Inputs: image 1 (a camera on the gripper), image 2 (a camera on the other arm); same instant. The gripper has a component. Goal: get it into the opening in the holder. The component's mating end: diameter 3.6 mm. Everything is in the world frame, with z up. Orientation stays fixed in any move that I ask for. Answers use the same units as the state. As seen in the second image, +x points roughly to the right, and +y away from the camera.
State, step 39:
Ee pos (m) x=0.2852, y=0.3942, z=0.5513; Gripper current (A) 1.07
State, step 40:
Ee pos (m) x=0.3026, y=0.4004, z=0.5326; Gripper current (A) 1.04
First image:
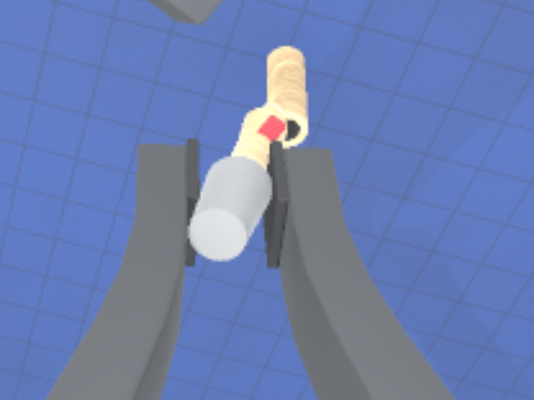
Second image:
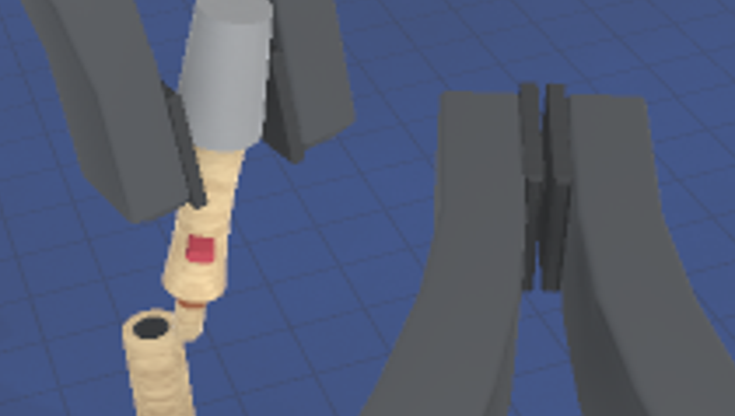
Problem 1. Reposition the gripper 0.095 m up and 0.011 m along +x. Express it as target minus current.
x=0.0110, y=0.0000, z=0.0950

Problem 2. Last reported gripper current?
1.04 A
